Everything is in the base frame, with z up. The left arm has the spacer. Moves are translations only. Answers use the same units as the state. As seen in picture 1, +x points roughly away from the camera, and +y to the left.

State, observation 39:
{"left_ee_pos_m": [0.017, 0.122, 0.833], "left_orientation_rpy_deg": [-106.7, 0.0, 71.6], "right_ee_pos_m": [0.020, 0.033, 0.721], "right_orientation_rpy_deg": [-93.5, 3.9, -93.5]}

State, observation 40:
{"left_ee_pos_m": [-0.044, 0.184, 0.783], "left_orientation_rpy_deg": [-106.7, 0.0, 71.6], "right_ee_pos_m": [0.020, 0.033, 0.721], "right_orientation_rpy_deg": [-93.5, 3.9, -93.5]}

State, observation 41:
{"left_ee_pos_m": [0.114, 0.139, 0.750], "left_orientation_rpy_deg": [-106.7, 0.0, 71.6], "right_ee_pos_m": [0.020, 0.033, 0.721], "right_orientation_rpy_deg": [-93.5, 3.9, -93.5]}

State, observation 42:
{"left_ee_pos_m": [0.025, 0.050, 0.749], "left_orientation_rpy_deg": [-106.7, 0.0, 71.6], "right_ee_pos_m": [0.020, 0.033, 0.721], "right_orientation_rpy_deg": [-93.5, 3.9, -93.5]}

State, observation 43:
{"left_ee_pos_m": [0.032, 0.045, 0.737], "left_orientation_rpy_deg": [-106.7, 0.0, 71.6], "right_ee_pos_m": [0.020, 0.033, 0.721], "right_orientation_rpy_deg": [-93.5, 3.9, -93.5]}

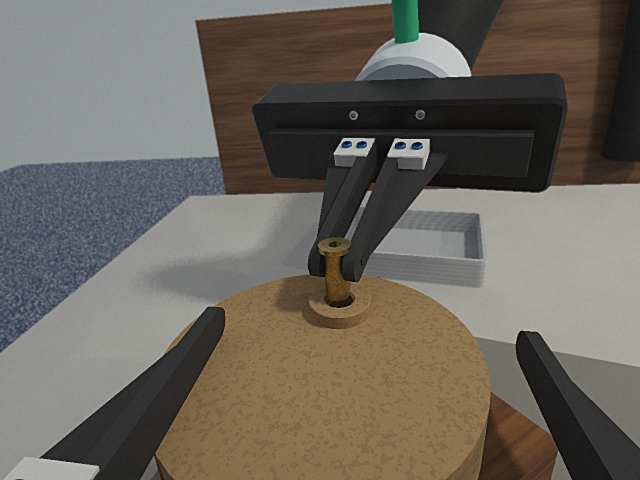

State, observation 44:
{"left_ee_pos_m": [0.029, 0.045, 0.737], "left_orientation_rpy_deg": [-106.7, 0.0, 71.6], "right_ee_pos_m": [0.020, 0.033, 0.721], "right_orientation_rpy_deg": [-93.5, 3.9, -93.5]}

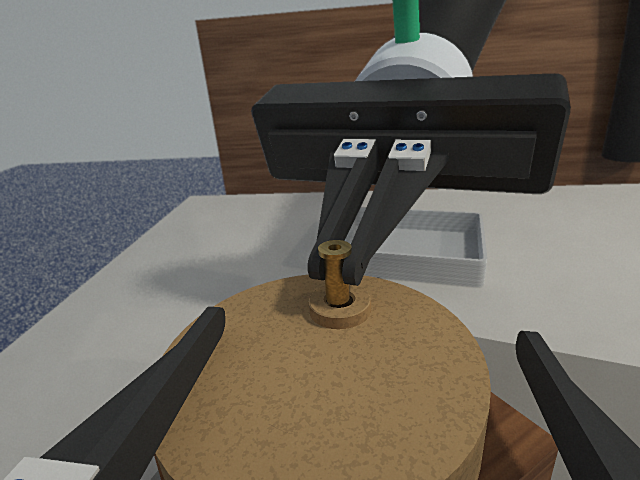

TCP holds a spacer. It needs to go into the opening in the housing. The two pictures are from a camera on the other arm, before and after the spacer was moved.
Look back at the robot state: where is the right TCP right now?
[0.020, 0.033, 0.721]

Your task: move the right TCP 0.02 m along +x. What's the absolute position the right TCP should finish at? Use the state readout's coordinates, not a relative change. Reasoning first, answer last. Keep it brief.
Now at [0.020, 0.033, 0.721]
Move by [0.020, 0.000, 0.000]
x: 0.020 + 0.020 = 0.040
y: 0.033 + 0.000 = 0.033
z: 0.721 + 0.000 = 0.721
=> [0.040, 0.033, 0.721]
